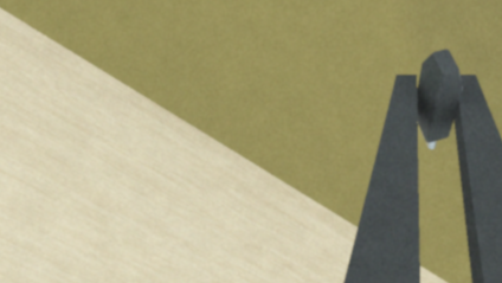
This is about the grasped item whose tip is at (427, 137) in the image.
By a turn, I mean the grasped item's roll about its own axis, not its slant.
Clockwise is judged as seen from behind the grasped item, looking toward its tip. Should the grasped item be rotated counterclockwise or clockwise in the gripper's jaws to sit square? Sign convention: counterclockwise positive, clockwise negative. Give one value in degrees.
-21
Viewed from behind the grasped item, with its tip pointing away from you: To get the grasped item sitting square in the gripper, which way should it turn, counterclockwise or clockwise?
Clockwise
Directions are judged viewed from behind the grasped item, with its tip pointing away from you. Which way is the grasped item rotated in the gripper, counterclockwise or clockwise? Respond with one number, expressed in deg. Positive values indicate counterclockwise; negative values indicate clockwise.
21
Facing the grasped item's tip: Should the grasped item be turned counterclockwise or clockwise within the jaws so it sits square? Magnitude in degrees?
21° counterclockwise
